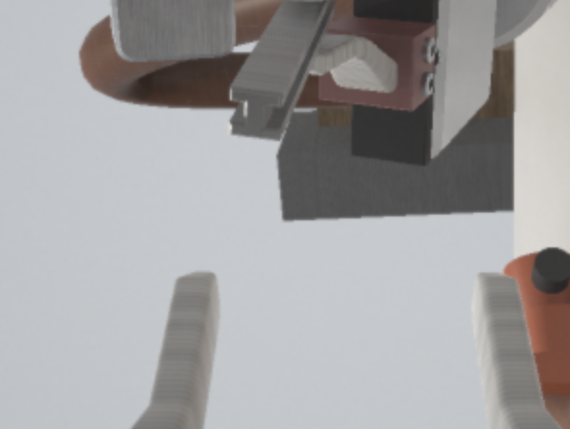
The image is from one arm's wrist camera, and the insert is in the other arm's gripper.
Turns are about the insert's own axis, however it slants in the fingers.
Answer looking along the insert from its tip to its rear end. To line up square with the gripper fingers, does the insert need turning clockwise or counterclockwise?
Counterclockwise

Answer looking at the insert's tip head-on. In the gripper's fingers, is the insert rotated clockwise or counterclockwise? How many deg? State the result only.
5° clockwise

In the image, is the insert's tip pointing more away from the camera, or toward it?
Toward
